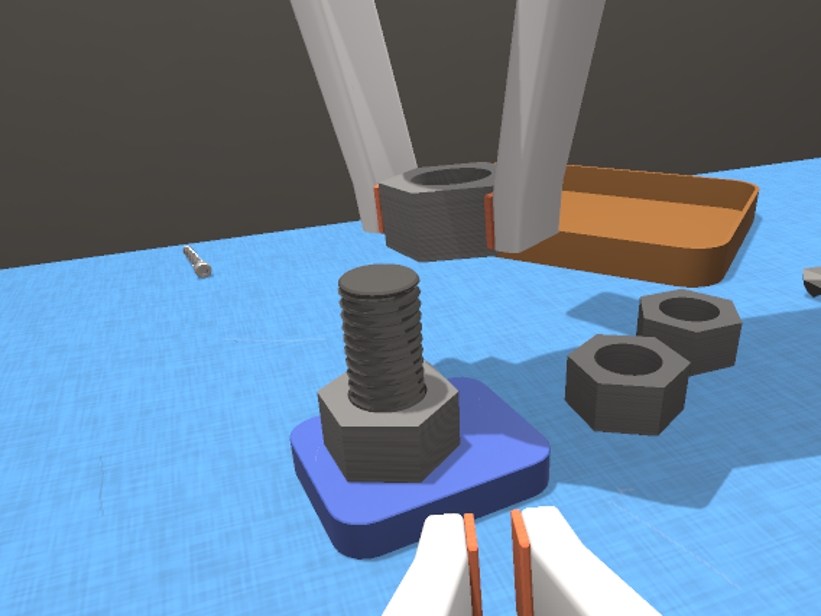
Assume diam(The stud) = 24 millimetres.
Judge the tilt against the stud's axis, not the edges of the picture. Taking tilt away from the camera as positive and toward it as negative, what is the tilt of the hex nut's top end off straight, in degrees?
+3°
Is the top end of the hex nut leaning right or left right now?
Left
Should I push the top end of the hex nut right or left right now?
Right
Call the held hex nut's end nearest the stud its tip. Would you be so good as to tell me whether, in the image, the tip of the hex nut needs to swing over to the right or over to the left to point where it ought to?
It needs to swing 3° over to the left.
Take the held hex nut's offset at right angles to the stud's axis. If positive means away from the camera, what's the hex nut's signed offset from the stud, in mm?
+23.2 mm
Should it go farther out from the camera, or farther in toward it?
Farther in toward the camera, 23.2 mm.
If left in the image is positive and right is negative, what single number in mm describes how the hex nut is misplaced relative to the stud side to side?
-23.9 mm
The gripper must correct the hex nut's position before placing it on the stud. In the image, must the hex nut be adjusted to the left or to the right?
To the left
